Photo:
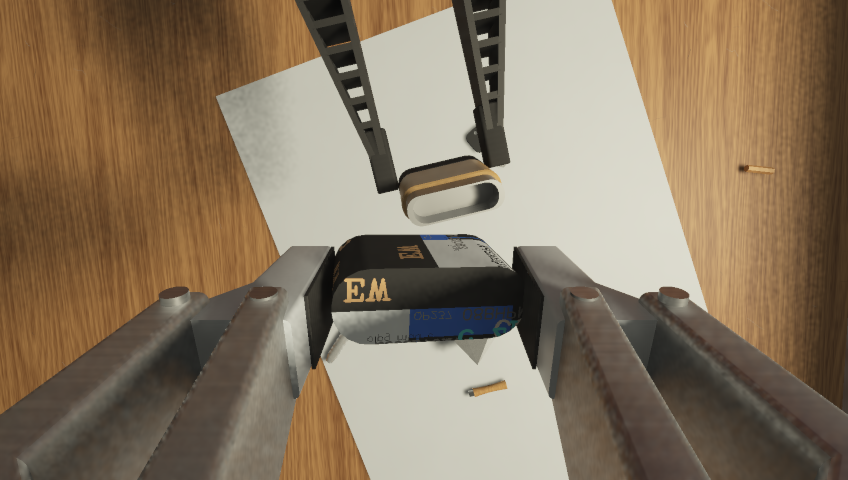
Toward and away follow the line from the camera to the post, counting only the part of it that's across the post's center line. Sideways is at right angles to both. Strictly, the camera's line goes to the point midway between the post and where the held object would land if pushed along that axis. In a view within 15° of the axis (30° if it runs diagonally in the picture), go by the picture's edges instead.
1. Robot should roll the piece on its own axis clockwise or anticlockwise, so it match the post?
anticlockwise

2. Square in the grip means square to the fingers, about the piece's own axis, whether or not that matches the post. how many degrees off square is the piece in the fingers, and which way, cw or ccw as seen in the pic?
3° cw

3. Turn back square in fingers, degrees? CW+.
-3°

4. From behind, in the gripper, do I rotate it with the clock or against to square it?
against

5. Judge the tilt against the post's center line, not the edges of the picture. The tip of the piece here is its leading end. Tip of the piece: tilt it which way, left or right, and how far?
6° to the right

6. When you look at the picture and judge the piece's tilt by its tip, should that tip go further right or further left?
The tip should go further right.

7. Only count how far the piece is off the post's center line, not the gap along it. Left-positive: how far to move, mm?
-18.0 mm

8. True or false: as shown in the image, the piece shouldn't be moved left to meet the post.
True

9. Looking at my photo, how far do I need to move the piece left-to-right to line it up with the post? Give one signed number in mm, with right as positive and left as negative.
+18.0 mm
